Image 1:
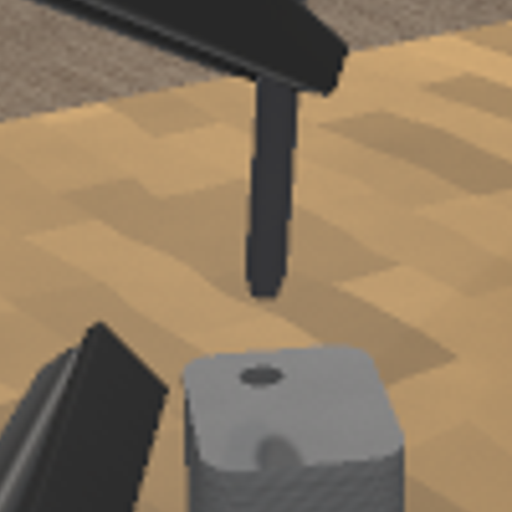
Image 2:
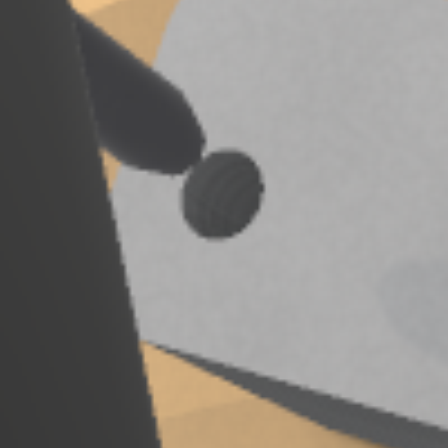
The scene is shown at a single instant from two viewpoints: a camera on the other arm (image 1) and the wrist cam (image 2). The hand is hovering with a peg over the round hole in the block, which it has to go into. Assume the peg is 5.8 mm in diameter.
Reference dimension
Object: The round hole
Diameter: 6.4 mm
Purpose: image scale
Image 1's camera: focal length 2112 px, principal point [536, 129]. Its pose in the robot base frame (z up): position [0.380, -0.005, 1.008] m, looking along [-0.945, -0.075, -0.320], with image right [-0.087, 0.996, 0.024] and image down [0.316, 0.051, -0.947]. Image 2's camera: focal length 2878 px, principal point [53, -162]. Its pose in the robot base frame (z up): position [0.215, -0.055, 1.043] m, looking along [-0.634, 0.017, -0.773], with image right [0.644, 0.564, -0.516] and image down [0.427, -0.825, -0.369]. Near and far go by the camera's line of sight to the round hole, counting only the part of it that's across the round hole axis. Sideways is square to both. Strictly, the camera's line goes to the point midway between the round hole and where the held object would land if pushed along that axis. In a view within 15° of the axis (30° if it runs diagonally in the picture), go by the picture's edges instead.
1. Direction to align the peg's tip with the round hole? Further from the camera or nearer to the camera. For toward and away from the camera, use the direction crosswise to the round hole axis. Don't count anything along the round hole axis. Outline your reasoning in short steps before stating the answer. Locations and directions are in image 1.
Image 1: tip at [264, 295], round hole at [261, 376]
Image 2: tip at [179, 147], round hole at [221, 194]
Let g be the gap along the axis, d the offset away from image 1's camera, and s the offset to the right in image 1
s ≈ 0.6 mm
In image 1 it looks 11.2 mm out along the axis: 0.9 g + 0.43 d = 11.2
In image 2 it looks 3.8 mm out along the axis: 0.54 g + 0.83 d + 0.1 s = 3.8
Solving: g = 14.9 mm, d = -5.2 mm
Answer: Further
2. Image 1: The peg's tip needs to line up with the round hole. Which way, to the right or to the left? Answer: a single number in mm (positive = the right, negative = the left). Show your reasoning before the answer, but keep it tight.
Tip at [264, 295], round hole at [261, 376]
Gap along the axis ≈ 14.7 mm
Pushed straight in, it lands at [265, 391]
Its miss has a component of 4.2 px to the right
Scale that way ≈ 7.09 px/mm
Offset = 4.2 / 7.09 = 0.6 mm
Answer: -0.6
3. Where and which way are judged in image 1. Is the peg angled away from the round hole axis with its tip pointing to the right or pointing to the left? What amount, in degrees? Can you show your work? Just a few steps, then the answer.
Tip at [264, 295]
20 mm back along its center line: [273, 155]
If it were straight, that would be at [261, 159]
The difference has a component of 12.2 px to the right
At about 7.39 px/mm, that's 12.2 / 7.39 = 1.7 mm
Its rear end leans asin(1.7 / 20) = 5° that way, so its tip points to the left
Answer: Left, 5°
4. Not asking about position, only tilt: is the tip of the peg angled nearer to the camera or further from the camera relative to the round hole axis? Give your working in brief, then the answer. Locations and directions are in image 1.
Tip at [264, 295]
20 mm back along its center line: [273, 155]
If it were straight, that would be at [261, 159]
The difference has a component of 5.1 px further from the camera
At about 2.44 px/mm, that's 5.1 / 2.44 = 2.1 mm
Its rear end leans asin(2.1 / 20) = 6° that way, so its tip points nearer to the camera
Answer: Nearer
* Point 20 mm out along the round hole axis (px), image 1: [258, 246]
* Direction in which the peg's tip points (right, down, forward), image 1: [-0.09, 0.97, 0.21]
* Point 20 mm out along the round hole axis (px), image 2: [71, 107]
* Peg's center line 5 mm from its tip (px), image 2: [136, 115]
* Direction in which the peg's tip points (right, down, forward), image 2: [0.56, 0.46, 0.69]
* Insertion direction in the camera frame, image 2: [0.52, 0.37, 0.77]
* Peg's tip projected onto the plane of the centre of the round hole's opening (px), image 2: [285, 210]
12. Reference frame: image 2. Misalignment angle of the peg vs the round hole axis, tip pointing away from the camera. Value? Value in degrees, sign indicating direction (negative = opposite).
-7
